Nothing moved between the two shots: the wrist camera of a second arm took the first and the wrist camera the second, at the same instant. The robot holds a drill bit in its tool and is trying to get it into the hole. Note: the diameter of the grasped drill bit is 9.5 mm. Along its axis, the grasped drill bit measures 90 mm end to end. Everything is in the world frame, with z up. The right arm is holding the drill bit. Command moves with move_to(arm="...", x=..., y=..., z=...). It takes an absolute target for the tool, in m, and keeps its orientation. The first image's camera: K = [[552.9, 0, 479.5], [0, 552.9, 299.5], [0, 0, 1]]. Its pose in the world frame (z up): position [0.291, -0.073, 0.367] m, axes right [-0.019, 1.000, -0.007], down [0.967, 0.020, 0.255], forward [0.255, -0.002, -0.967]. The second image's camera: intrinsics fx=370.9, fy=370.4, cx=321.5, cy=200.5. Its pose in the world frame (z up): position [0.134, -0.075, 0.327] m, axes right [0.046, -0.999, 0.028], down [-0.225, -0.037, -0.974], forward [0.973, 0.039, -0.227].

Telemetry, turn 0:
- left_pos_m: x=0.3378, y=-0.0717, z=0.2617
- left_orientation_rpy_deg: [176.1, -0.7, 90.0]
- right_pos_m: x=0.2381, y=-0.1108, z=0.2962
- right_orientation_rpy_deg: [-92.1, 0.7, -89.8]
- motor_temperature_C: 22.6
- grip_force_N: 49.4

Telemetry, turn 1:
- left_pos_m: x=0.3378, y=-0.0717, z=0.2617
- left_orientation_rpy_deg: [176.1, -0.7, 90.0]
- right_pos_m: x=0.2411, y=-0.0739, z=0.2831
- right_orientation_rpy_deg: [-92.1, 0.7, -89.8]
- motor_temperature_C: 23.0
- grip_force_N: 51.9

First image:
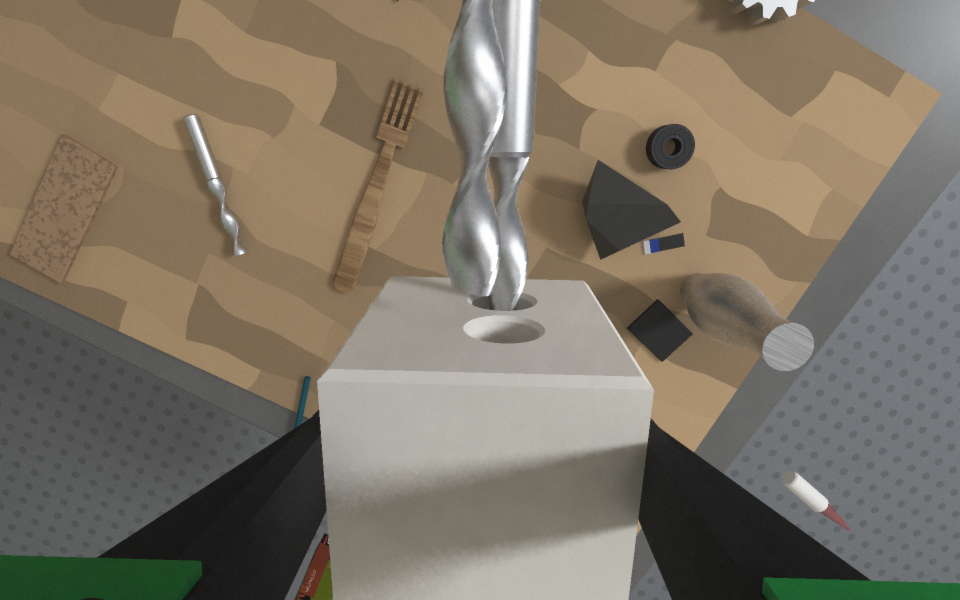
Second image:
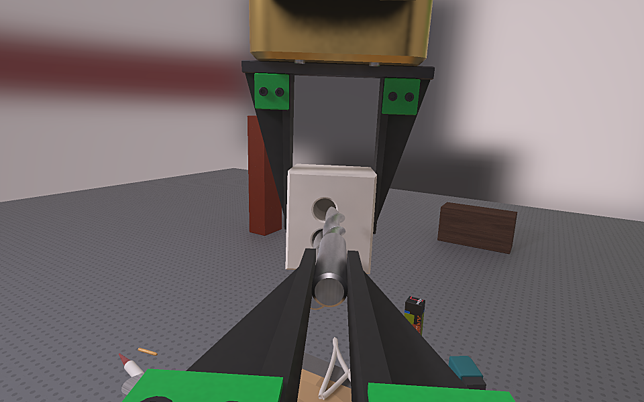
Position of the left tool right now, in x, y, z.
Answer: x=0.3378, y=-0.0717, z=0.2617
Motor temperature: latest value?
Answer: 23.0 C
